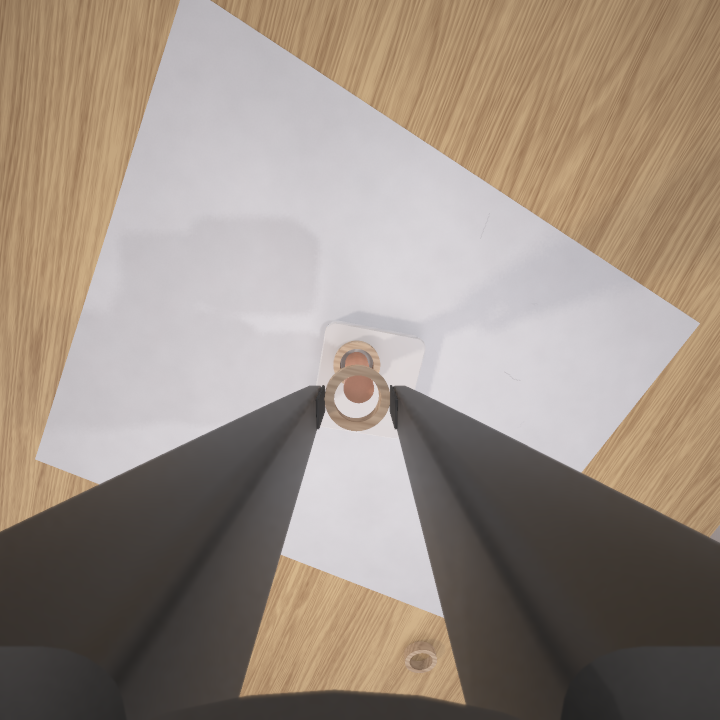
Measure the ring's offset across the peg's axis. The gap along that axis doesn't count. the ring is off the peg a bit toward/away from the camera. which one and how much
away, 2.8 mm
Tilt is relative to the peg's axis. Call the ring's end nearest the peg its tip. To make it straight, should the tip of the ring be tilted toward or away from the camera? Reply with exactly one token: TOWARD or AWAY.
TOWARD
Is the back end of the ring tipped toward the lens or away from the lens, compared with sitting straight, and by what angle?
Toward the lens, 8°
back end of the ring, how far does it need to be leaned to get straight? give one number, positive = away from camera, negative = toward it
+8°
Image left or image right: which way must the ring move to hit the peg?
Image right
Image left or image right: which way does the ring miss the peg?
Image left
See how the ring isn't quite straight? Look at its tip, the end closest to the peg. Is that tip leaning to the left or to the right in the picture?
Left
